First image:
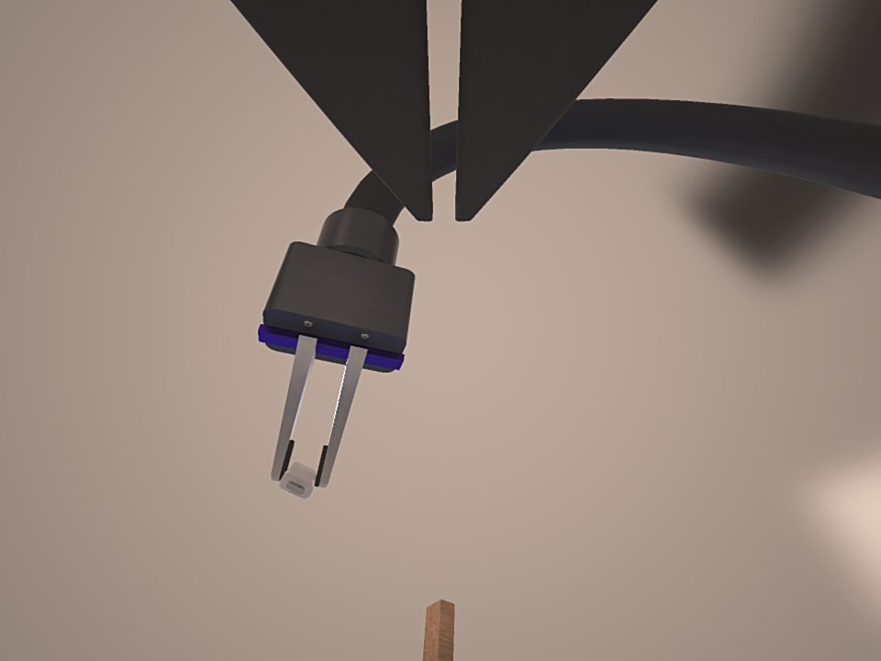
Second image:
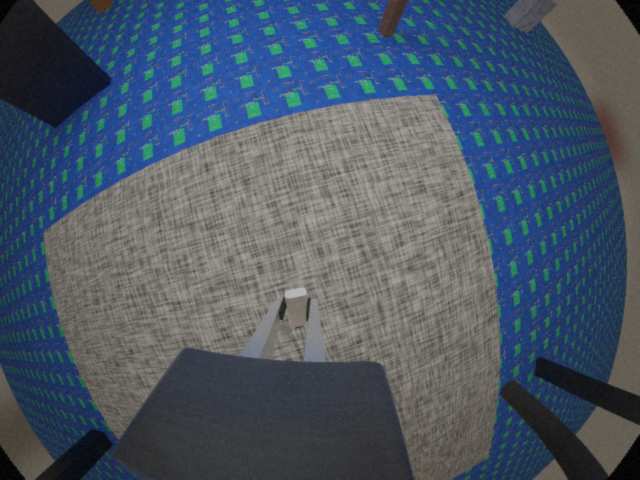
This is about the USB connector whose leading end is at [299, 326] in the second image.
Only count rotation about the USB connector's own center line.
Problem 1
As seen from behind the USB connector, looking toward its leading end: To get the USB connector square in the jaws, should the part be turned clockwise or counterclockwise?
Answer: clockwise

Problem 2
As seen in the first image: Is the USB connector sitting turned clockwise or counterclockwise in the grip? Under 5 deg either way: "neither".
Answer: clockwise

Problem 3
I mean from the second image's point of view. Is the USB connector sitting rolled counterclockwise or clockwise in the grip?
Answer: counterclockwise

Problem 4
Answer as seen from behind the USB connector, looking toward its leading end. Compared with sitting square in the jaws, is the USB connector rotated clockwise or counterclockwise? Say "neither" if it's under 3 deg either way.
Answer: counterclockwise
